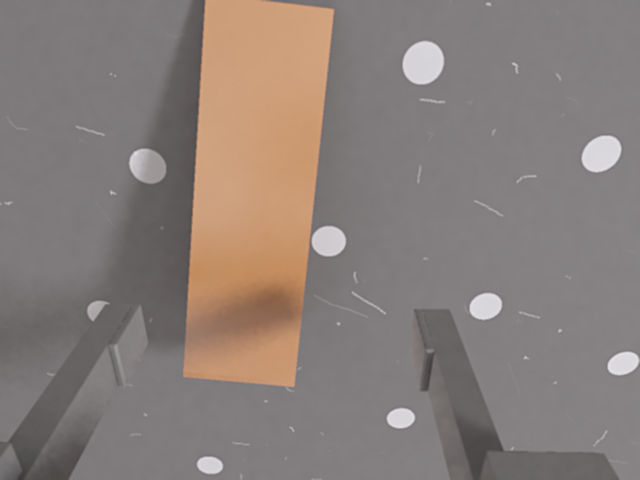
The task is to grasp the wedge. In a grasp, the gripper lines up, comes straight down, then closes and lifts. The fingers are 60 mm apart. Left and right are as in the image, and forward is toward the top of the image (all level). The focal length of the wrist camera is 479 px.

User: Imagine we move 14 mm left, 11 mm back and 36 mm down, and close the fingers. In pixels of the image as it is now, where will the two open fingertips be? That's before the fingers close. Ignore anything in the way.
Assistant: (145, 280) and (344, 283)

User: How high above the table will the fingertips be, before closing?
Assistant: 13 mm

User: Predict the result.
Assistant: It's held firmly, and lifts cleanly.

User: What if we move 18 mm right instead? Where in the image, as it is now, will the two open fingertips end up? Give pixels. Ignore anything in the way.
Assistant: (225, 324) and (492, 328)

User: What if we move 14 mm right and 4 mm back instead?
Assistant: (208, 339) and (470, 343)

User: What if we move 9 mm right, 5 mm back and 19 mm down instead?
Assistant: (205, 293) and (431, 297)

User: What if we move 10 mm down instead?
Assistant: (159, 298) and (404, 302)
